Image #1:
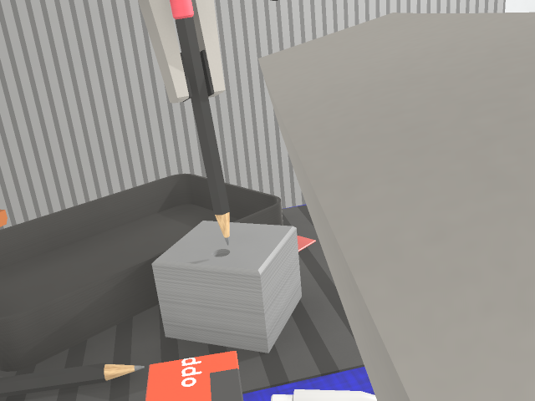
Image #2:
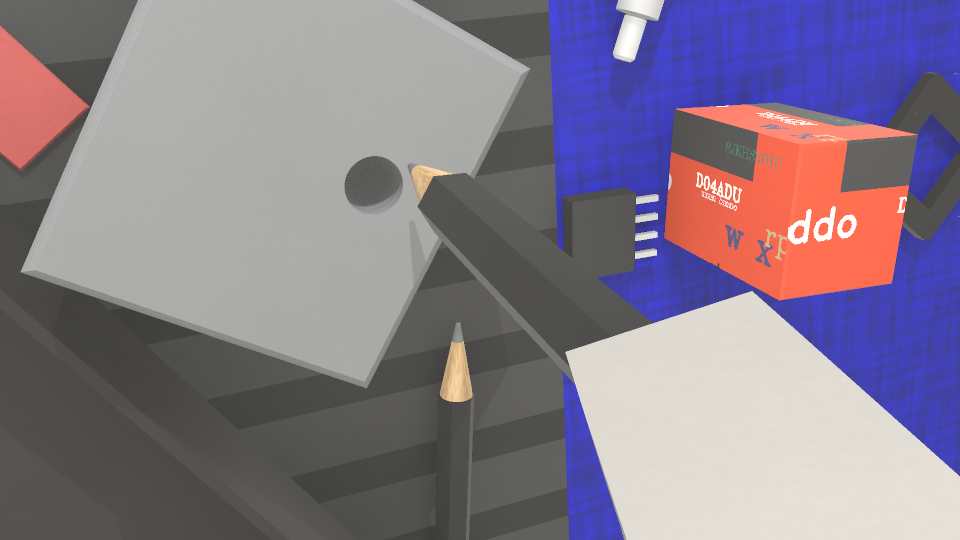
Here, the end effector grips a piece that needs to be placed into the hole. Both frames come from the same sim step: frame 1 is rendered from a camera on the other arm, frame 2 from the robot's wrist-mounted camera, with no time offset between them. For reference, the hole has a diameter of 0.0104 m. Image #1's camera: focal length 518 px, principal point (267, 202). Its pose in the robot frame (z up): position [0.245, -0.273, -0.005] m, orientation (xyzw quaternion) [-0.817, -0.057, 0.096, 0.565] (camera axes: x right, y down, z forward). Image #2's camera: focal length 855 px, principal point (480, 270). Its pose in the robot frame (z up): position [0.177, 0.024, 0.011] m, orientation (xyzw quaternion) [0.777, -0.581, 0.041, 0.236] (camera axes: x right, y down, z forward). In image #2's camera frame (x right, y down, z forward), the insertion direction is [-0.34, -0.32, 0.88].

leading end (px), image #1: (228, 244)
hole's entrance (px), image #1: (221, 252)
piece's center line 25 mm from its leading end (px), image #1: (220, 203)
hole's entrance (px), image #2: (374, 185)
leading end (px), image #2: (410, 165)
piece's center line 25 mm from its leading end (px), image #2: (461, 213)
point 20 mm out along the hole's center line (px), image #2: (404, 216)
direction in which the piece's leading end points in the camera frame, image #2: [-0.36, -0.37, 0.86]
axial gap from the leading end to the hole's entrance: 6.6 mm
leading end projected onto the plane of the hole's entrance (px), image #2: (400, 157)
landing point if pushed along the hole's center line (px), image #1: (229, 255)
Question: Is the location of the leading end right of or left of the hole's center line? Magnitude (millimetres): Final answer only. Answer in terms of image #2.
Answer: 4.8 mm right
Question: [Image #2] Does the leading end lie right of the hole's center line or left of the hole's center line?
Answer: right
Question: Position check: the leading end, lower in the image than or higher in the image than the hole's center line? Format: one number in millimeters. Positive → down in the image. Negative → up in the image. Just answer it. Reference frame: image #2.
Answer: -4.6
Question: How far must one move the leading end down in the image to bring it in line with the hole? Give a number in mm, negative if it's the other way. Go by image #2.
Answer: 4.6
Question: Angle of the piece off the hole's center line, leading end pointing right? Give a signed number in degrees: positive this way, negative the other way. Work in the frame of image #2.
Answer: -1.1
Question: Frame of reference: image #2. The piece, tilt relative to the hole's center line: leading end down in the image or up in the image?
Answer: up
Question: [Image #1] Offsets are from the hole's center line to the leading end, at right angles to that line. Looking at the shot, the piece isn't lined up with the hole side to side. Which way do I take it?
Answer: Left
